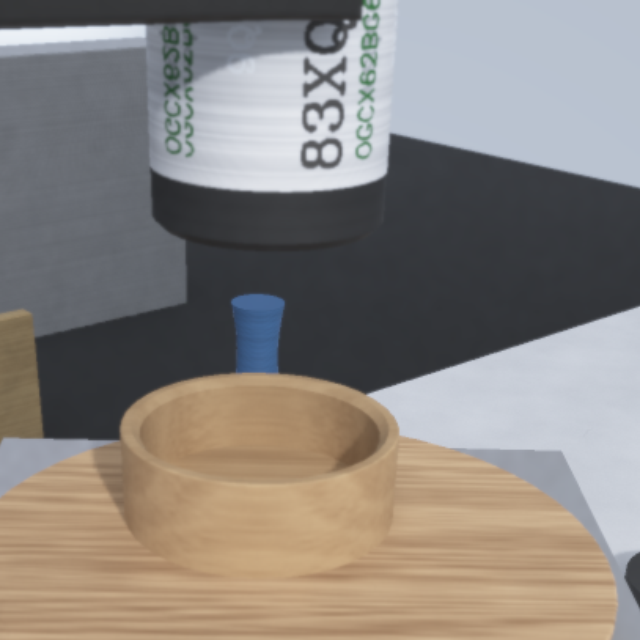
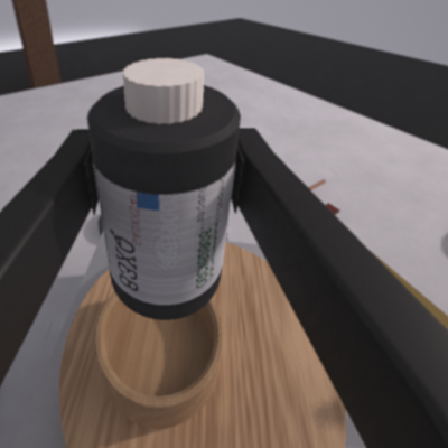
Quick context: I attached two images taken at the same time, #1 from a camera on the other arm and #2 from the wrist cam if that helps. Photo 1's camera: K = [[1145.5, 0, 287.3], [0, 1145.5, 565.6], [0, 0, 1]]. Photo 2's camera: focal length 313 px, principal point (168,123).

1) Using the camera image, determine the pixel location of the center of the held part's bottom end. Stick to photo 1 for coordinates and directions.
(267,222)
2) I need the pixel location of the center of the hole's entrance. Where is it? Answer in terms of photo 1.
(260,422)
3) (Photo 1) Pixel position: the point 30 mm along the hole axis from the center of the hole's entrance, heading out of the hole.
(262,302)
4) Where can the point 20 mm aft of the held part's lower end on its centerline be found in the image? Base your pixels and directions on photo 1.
(269,127)
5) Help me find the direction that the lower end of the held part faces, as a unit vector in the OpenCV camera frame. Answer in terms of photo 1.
[-0.03, 0.86, 0.51]
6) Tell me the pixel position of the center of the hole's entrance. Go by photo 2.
(159,326)
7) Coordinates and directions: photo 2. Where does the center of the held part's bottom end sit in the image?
(165,265)
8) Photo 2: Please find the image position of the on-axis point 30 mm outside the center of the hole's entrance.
(158,292)
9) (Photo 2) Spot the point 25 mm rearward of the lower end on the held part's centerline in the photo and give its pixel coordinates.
(165,227)
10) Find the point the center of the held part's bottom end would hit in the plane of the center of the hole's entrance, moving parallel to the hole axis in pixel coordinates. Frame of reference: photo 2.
(166,325)
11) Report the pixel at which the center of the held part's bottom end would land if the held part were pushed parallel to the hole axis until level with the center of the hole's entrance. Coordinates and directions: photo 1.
(264,428)
